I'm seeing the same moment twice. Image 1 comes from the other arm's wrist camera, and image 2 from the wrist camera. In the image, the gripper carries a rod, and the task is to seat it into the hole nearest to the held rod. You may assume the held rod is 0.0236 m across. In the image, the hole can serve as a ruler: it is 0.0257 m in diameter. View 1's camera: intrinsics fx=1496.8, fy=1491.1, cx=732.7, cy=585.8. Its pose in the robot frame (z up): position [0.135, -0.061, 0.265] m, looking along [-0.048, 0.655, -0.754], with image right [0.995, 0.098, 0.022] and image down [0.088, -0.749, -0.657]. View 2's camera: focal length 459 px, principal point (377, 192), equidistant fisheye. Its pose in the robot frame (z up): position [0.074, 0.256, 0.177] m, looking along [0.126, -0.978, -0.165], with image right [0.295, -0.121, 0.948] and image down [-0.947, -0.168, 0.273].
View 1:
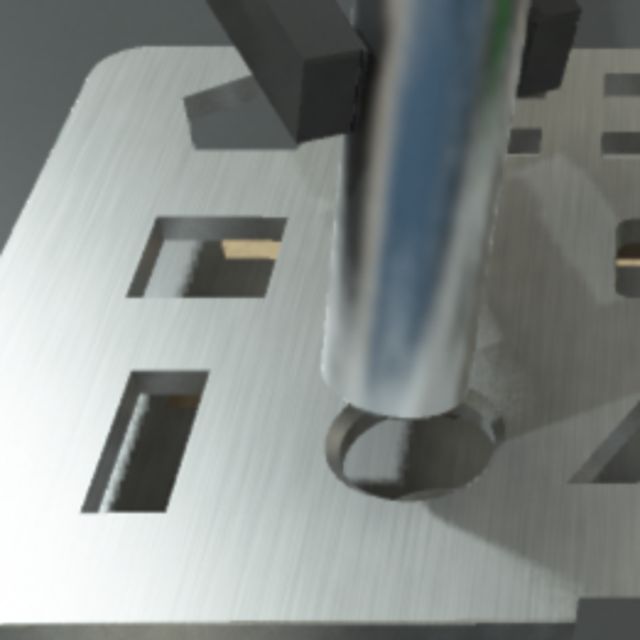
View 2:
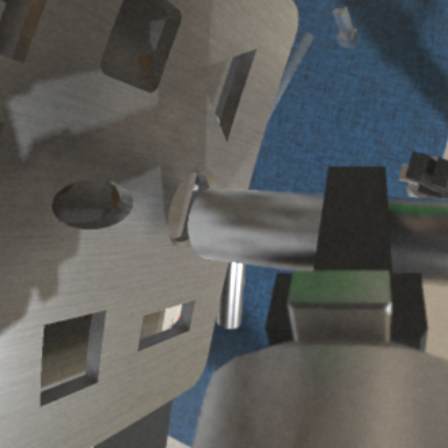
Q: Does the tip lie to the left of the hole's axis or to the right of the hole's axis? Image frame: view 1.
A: left
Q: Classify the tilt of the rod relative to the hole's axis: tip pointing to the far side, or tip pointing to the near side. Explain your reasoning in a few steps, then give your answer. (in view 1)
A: If it were straight, the rod would be seen about 50° from end-on
It's seen about 57° from end-on
Its rear end leans 57 - 50 = 7° to the far side, so its tip points to the near side
Answer: near side
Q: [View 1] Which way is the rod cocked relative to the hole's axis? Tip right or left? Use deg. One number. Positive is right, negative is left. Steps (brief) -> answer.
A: Tip at (395, 385)
50 mm back along its center line: (431, 94)
If it were straight, that would be at (341, 112)
The difference has a component of 92.5 px right
At about 7.24 px/mm, that's 92.5 / 7.24 = 12.8 mm
Its rear end leans asin(12.8 / 50) = 15° that way, so its tip points left
Answer: -15
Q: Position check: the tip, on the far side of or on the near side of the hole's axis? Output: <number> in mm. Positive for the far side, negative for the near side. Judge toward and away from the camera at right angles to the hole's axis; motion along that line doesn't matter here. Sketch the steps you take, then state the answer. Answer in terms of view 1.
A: View 1: tip at (395, 385), hole at (415, 438)
View 2: tip at (206, 223), hole at (193, 208)
Let g be the gap along the axis, d the offset away from view 1's camera, and s the offset to the right in view 1
s ≈ -1.6 mm
In view 1 it looks 8.9 mm out along the axis: 0.74 g + 0.67 d = 8.9
In view 2 it looks 5.7 mm out along the axis: 0.86 g - 0.47 d - 0.2 s = 5.7
Solving: g = 8.4 mm, d = 4.0 mm
Answer: 4.0
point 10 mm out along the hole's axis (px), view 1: (406, 393)
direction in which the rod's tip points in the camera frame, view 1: [-0.24, 0.75, 0.61]
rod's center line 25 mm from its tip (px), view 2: (269, 229)
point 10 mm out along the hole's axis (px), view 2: (217, 217)
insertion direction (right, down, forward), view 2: [-0.95, -0.27, 0.16]
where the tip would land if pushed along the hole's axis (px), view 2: (186, 215)
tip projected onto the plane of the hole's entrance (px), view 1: (402, 424)
